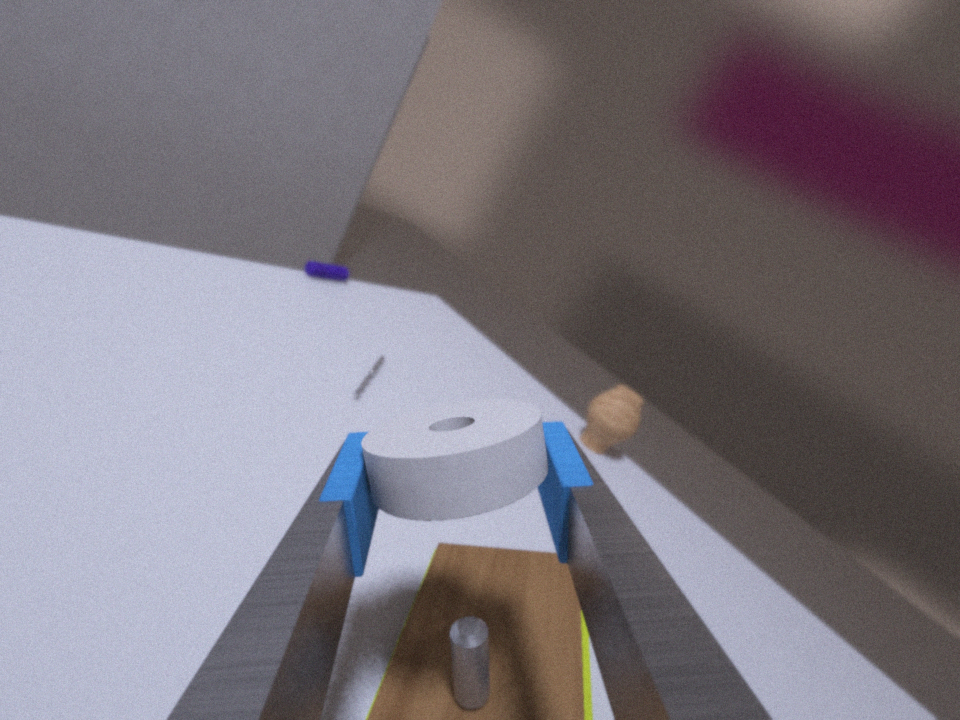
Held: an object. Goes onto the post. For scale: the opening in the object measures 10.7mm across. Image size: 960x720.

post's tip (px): x=468, y=625
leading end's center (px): x=460, y=477
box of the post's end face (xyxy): [457, 616, 480, 635]
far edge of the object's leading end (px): x=460, y=448
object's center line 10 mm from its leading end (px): x=453, y=436
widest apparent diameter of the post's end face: 23 px
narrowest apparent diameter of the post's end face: 19 px
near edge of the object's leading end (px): x=461, y=518
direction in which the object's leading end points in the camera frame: [0.15, 0.97, 0.17]
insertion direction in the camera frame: [0.04, 0.96, 0.29]
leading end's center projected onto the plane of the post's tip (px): x=469, y=634
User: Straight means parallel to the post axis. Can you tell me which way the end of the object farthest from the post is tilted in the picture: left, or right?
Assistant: Left
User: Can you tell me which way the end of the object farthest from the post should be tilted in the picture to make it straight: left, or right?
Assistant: Right
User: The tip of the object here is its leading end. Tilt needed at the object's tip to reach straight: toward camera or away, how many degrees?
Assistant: Away, 8°
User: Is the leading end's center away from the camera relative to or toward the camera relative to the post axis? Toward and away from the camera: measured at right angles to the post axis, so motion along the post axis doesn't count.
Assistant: toward
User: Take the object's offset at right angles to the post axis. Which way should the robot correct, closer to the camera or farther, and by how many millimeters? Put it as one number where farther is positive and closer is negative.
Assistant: +2.7 mm
